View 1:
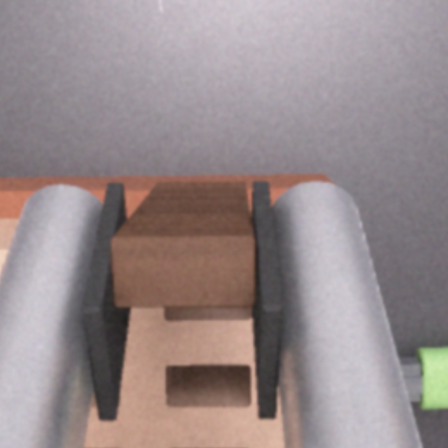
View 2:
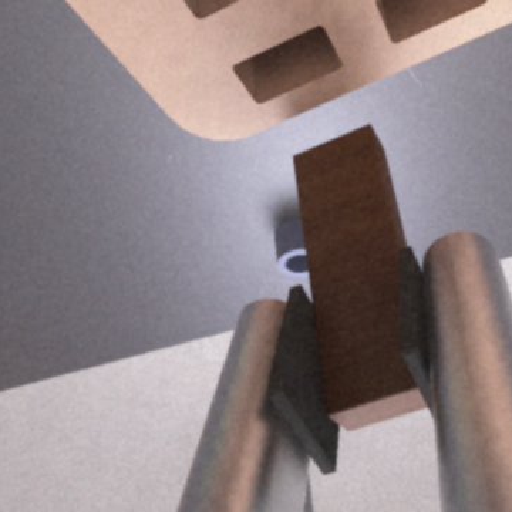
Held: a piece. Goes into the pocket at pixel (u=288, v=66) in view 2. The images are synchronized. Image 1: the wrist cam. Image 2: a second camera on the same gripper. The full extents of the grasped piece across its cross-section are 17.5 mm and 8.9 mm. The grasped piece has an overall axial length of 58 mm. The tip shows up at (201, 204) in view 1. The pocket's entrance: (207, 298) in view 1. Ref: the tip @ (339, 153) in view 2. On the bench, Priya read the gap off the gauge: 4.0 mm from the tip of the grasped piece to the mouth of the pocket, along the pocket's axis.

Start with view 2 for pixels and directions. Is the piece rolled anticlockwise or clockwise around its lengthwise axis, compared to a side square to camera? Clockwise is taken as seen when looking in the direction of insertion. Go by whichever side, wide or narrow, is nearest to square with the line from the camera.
Anticlockwise
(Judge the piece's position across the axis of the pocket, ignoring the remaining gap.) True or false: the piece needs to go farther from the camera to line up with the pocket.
False
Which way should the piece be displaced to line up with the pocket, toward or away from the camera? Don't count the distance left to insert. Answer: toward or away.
toward
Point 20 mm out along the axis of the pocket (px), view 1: (203, 327)
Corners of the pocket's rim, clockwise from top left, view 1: (162, 275), (251, 275), (251, 320), (163, 321)
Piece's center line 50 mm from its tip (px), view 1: (186, 259)
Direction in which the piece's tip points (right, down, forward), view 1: [0.03, -0.24, 0.97]
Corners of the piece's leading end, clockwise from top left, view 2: (291, 155), (370, 122), (386, 151), (310, 182)
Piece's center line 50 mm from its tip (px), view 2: (378, 367)
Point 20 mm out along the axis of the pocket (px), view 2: (299, 144)
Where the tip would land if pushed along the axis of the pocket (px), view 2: (336, 140)
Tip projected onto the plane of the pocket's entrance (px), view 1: (202, 201)
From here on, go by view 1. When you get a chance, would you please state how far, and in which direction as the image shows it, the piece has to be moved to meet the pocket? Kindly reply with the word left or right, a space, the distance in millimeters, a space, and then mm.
right 1 mm
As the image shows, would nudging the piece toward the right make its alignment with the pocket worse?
No
